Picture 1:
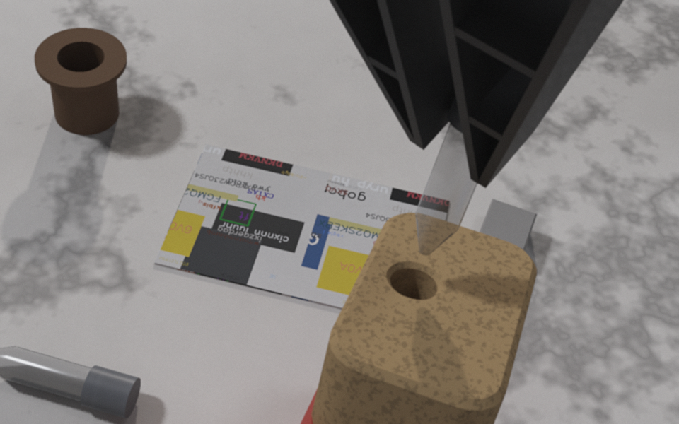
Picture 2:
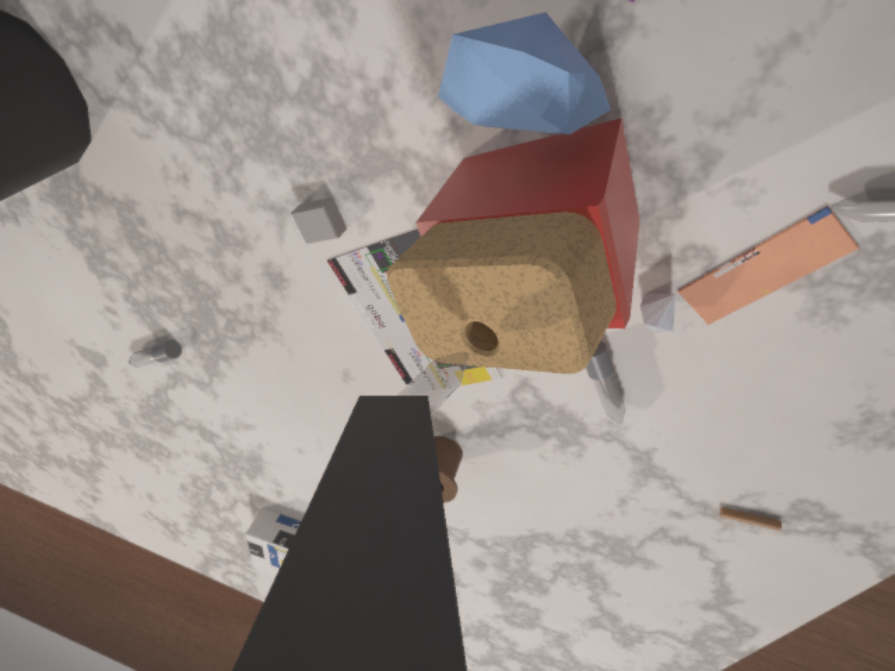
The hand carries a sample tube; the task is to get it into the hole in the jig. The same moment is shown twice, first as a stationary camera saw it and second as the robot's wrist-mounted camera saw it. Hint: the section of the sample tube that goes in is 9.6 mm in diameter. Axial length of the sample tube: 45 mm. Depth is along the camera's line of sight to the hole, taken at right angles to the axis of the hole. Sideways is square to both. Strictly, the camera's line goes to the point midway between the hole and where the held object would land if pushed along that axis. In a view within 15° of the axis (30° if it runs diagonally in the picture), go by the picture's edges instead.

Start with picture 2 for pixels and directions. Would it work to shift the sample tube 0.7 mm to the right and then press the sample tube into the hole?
No. Tilt the sample tube's rear end 6° to the right, pivoting on its tip. Then make that move, and slide it straight in.

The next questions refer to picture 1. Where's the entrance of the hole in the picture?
[414, 280]

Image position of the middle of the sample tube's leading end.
[424, 252]

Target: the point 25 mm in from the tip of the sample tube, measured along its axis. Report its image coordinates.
[463, 154]

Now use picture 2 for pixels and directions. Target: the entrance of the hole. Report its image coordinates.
[479, 338]

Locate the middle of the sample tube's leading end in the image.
[464, 354]

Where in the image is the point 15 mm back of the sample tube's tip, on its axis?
[432, 387]

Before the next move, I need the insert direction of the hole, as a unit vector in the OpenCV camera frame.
[0.49, -0.61, 0.62]

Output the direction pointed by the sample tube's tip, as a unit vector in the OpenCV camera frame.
[0.57, -0.54, 0.62]

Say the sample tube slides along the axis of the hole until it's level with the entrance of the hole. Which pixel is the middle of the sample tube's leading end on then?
[477, 338]

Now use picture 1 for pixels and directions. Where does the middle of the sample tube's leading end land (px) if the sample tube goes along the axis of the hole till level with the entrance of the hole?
[416, 278]

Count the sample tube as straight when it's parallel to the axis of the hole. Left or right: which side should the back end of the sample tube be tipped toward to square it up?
Left

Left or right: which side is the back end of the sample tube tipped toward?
Right
